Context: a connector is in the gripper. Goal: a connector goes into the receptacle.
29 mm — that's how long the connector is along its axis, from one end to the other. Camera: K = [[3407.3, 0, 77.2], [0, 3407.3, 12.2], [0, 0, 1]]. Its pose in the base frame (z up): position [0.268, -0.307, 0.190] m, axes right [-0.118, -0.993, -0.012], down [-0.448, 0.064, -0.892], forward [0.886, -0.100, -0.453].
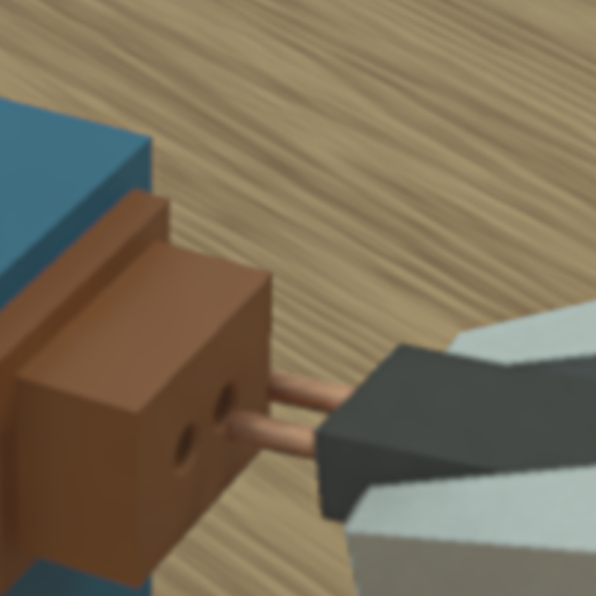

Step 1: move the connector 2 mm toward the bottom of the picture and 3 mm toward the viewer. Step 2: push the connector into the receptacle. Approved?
Not yet. Tilt the connector's tail end 4° toward the bottom of the picture and 6° away from the viewer, pivoting on its tip. Then make that move, and slide it straight in.
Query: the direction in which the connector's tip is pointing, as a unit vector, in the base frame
[0.62, 0.77, -0.12]
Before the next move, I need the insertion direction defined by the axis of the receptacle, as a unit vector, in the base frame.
[0.59, 0.81, 0.00]
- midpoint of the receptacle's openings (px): (206, 427)
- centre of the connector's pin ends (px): (253, 406)
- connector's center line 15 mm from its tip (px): (474, 453)
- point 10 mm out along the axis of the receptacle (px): (356, 472)
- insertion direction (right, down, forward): [-0.87, -0.21, 0.44]
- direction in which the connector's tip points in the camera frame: [-0.84, -0.12, 0.53]
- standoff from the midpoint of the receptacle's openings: 1 mm
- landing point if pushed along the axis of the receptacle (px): (234, 400)
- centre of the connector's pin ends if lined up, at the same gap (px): (226, 433)
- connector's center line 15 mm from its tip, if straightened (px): (479, 473)
